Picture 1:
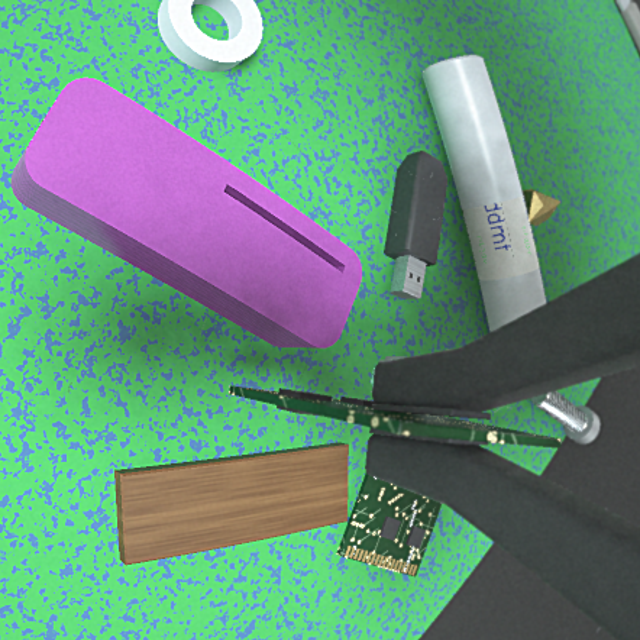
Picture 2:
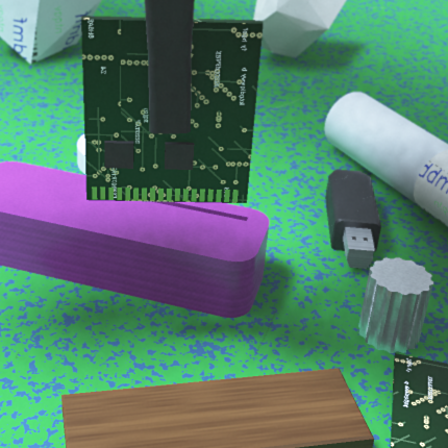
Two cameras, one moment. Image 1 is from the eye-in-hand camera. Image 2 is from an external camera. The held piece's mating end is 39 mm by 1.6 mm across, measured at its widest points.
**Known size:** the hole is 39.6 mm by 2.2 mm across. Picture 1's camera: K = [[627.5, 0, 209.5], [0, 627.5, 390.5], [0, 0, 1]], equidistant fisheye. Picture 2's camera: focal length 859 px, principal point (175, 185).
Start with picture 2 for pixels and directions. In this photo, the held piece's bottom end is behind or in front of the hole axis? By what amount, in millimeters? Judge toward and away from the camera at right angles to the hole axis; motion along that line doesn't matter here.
41 mm in front
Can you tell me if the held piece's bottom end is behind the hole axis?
No
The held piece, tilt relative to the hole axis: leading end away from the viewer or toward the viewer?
Away
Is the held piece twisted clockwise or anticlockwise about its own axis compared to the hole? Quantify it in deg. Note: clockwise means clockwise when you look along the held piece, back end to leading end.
18° anticlockwise
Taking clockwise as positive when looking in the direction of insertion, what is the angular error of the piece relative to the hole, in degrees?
-18°
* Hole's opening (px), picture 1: (288, 229)
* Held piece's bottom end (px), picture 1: (313, 400)
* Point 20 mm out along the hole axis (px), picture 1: (337, 217)
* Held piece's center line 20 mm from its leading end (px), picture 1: (377, 413)
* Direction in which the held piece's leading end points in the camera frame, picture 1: [-0.43, -0.10, 0.90]
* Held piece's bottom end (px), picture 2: (166, 200)
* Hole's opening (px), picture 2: (183, 206)
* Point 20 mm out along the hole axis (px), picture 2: (187, 147)
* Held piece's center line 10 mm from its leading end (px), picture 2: (167, 165)
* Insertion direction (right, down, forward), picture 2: [-0.05, 0.86, 0.51]
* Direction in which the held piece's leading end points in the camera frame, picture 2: [-0.03, 0.84, 0.54]
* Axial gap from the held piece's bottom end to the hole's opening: 27 mm
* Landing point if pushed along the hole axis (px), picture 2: (162, 289)
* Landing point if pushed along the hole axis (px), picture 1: (246, 390)
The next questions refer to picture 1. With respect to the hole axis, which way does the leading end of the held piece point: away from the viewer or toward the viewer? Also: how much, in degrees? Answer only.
1° away
